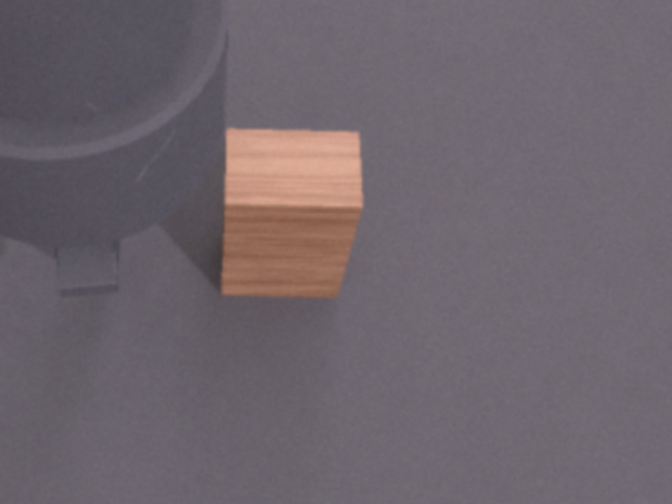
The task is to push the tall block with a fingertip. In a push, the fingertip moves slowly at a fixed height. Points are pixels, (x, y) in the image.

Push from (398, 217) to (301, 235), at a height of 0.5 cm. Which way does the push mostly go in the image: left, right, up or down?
left

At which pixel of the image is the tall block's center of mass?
(285, 219)

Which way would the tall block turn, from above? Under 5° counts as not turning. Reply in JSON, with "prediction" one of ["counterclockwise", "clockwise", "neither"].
{"prediction": "counterclockwise"}
